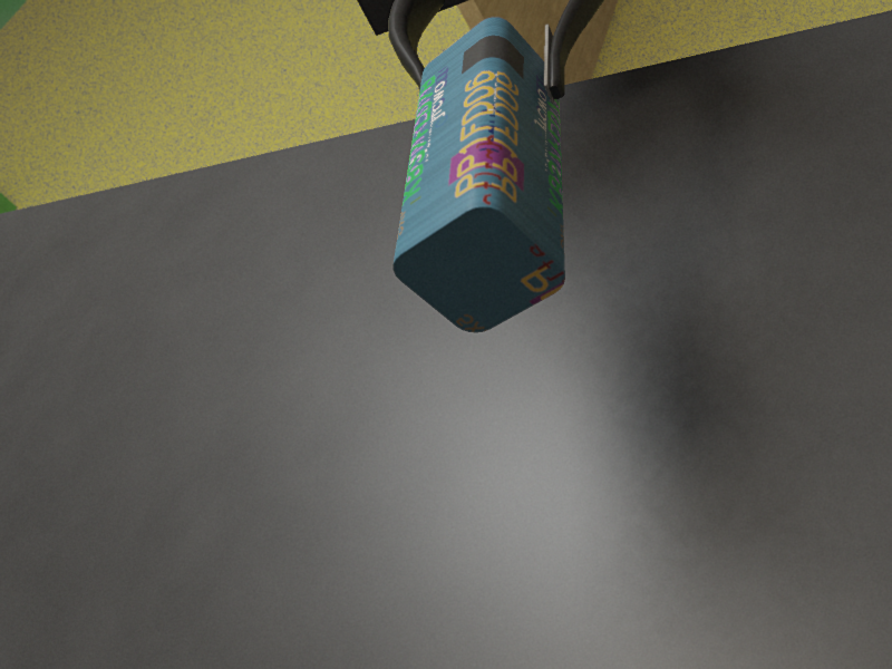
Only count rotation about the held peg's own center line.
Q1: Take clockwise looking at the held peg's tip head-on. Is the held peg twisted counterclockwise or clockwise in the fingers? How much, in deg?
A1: Counterclockwise, 17.9 deg
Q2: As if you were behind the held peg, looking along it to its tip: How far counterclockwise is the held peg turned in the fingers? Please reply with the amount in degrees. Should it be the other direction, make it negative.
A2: -17.9
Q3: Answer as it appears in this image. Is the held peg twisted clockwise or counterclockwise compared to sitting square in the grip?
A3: Counterclockwise
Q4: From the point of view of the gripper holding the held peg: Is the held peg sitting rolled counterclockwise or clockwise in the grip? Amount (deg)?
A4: Clockwise, 17.9 deg
